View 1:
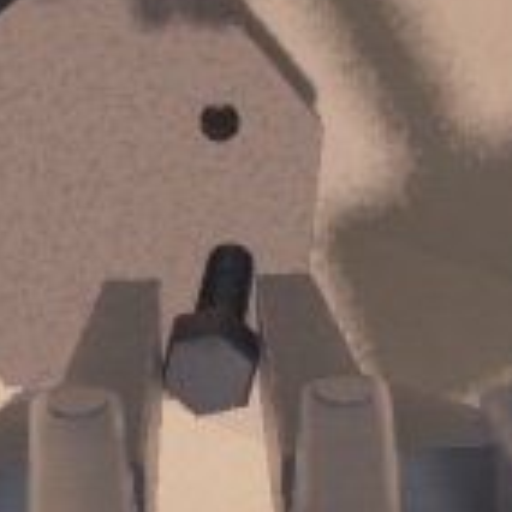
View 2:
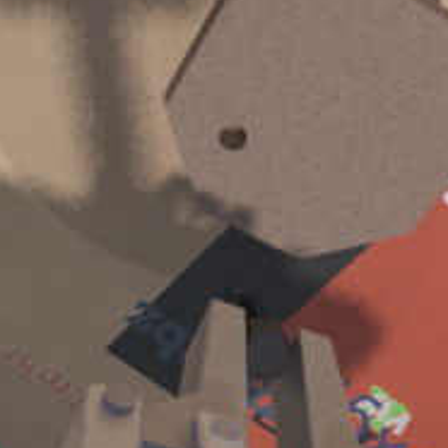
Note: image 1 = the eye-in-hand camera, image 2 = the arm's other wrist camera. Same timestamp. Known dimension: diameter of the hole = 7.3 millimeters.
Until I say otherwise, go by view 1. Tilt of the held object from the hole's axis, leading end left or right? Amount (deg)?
7° right

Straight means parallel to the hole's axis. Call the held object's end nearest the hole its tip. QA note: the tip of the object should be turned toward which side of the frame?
Left

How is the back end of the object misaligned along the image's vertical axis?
Tilted down

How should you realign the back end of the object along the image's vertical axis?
Tilt it up

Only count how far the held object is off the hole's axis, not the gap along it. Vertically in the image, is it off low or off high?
Low

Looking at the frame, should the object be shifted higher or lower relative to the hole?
Higher
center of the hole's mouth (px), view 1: [219, 121]
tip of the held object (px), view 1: [230, 264]
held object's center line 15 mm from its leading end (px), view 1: [217, 329]
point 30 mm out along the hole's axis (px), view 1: [223, 163]
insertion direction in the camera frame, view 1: [-0.04, -0.07, 1.00]
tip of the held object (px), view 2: [238, 292]
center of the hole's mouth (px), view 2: [232, 137]
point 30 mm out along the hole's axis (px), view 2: [233, 191]
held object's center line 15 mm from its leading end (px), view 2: [255, 331]
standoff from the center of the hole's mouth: 74 mm
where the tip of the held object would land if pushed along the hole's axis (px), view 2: [235, 133]
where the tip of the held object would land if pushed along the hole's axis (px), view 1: [219, 128]
